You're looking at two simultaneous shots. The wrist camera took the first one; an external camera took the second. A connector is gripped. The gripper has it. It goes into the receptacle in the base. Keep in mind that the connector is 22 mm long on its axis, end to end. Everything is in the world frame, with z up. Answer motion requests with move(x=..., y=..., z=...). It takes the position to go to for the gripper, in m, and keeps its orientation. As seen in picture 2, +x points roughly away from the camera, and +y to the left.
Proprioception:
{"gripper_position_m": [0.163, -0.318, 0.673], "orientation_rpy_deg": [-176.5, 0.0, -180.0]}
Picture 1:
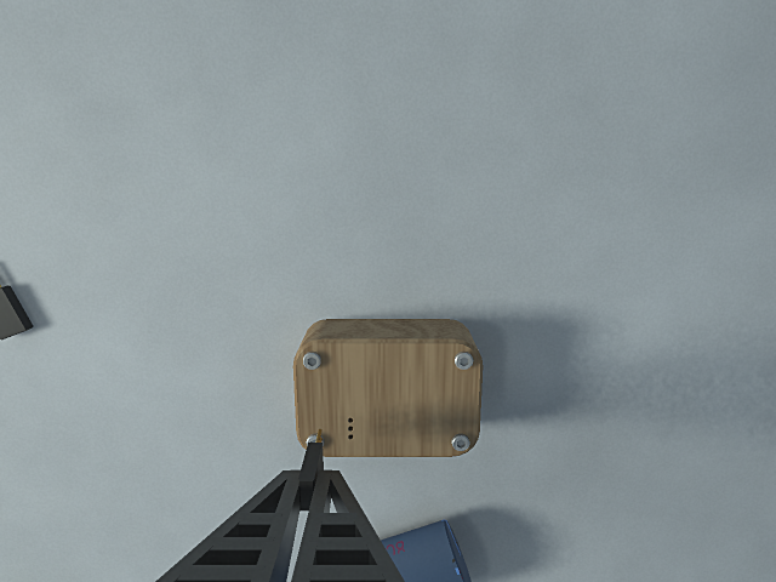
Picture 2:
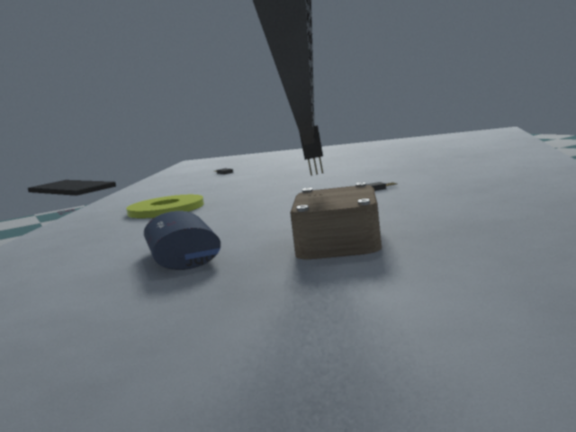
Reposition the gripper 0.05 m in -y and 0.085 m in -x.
move(x=0.078, y=-0.368, z=0.673)
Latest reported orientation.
[-176.5, 0.0, -180.0]
